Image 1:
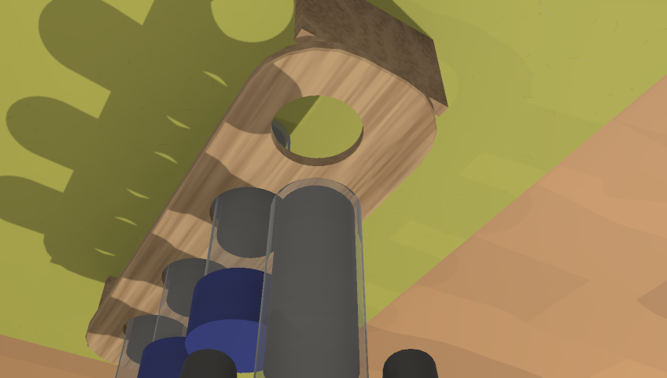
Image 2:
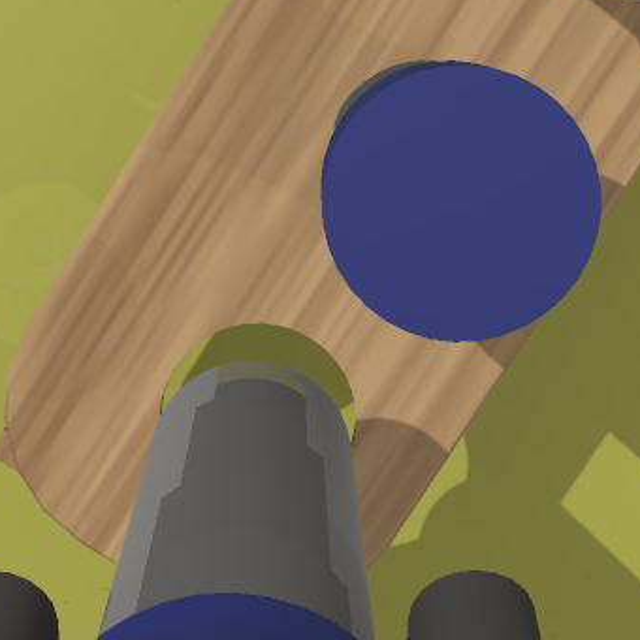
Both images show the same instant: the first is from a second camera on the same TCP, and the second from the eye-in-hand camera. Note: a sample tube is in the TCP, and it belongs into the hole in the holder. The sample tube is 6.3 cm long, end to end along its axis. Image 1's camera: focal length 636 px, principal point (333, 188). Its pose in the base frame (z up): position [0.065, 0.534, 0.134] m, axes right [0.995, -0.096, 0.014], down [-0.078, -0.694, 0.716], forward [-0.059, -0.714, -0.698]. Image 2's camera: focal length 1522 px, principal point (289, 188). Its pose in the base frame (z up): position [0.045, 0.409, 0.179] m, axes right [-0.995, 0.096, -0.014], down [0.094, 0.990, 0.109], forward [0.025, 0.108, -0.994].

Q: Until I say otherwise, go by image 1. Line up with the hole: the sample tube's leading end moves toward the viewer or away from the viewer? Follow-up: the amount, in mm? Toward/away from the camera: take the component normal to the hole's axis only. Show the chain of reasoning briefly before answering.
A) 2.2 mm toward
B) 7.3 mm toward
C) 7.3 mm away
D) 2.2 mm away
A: Image 1: tip at (316, 207), hole at (317, 132)
Image 2: tip at (251, 454), hole at (257, 420)
Let g be the gap along the axis, d the offset away from image 1's camera, and s the offset to the right in image 1
s ≈ -0.1 mm
In image 1 it looks 14.2 mm out along the axis: 0.65 g + 0.76 d = 14.2
In image 2 it looks 2.9 mm out along the axis: 0.26 g - 0.96 d + 0.11 s = 2.9
Solving: g = 19.3 mm, d = 2.2 mm
So: A
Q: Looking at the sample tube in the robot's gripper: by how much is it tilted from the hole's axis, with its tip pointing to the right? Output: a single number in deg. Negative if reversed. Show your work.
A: Tip at (316, 207)
30 mm back along its center line: (312, 343)
If it were straight, that would be at (315, 348)
The difference has a component of 3.0 px to the left
At about 6.39 px/mm, that's 3.0 / 6.39 = 0.5 mm
Its rear end leans asin(0.5 / 30) = 1° that way, so its tip points to the right
So: +1
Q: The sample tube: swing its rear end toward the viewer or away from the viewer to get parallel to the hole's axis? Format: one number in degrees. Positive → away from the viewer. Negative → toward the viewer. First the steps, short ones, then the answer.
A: Tip at (316, 207)
30 mm back along its center line: (312, 343)
If it were straight, that would be at (315, 348)
The difference has a component of 5.0 px toward the viewer
At about 3.34 px/mm, that's 5.0 / 3.34 = 1.5 mm
Its rear end leans asin(1.5 / 30) = 3° that way, so its tip points away from the viewer
So: +3
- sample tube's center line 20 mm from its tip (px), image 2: (244, 545)
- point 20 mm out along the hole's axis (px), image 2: (249, 481)
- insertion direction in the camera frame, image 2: [0.01, -0.11, 0.99]
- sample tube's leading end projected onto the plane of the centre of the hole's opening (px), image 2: (259, 398)
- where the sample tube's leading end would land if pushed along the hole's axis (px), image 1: (316, 140)
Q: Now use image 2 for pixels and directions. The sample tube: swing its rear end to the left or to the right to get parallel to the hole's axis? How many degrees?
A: 1 deg left
